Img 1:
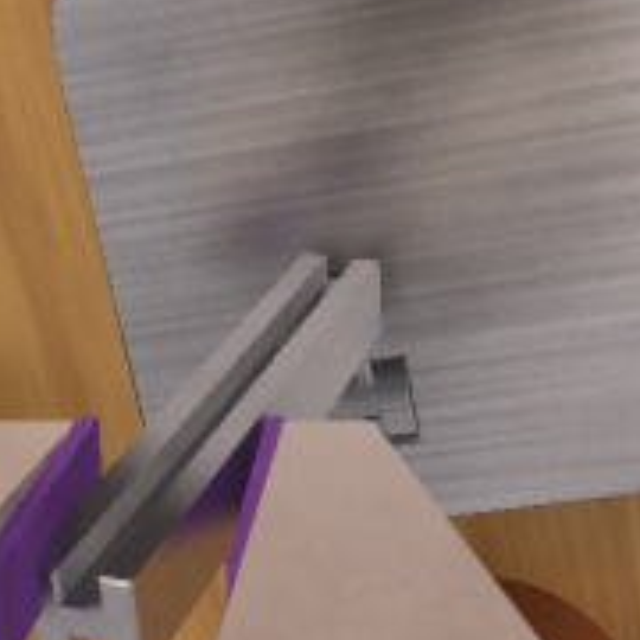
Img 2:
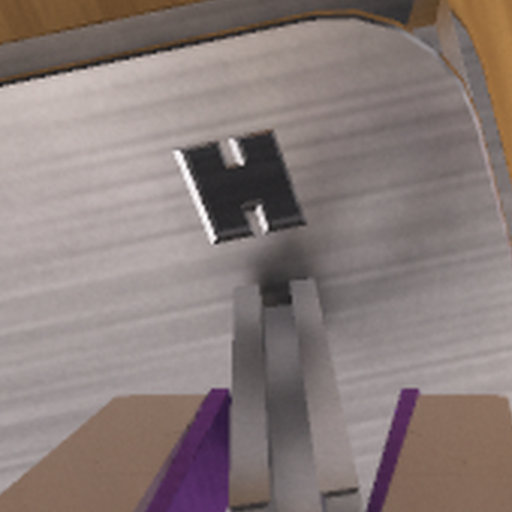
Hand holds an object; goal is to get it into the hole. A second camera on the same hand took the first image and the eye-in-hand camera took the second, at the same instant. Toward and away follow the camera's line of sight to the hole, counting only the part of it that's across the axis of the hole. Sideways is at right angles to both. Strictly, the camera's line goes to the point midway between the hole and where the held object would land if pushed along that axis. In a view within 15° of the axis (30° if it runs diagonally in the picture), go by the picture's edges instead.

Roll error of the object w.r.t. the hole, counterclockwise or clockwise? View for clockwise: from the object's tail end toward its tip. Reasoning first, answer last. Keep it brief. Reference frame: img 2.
Across its tip, its midline runs from (240, 324) to (319, 314)
Matched to the hole, that would run from (242, 330) to (318, 308)
So it's rolled about 10° clockwise
Answer: Clockwise

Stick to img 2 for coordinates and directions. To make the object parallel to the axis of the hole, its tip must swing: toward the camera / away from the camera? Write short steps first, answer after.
Tip at (280, 319)
30 mm back along its center line: (291, 418)
If it were straight, that would be at (225, 471)
The difference has a component of 67.4 px toward the camera
At about 9.81 px/mm, that's 67.4 / 9.81 = 6.9 mm
Its tail end leans asin(6.9 / 30) = 13° that way, so its tip points away from the camera
Answer: Toward

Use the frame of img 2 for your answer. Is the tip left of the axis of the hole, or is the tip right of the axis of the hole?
Right

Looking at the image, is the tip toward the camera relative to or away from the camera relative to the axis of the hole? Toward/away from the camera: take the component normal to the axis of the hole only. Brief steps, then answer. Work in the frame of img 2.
Img 2: tip at (280, 319), hole at (242, 188)
Img 1: tip at (343, 292), hole at (367, 405)
Let g be the gap along the axis, d the offset away from img 2's camera, and s the offset to the right in img 2
s ≈ 8.7 mm
In img 2 it looks 10.2 mm out along the axis: 0.39 g + 0.92 d - 0.08 s = 10.2
In img 1 it looks -10.5 mm out along the axis: 0.38 g - 0.89 d - 0.24 s = -10.5
Solving: g = 2.8 mm, d = 10.7 mm
Answer: Away

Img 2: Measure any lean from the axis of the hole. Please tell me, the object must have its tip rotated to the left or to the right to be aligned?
To the right.
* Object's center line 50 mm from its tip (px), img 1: (118, 579)
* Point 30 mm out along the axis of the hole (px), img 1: (329, 531)
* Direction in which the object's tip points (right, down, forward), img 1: [0.30, -0.41, 0.86]
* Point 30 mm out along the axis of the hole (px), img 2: (172, 313)
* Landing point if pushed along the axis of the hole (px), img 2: (284, 308)
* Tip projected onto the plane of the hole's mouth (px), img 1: (347, 284)

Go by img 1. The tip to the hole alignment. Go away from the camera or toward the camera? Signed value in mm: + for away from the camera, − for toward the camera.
12.2

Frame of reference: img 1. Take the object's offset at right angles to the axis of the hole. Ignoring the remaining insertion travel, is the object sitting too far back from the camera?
No.
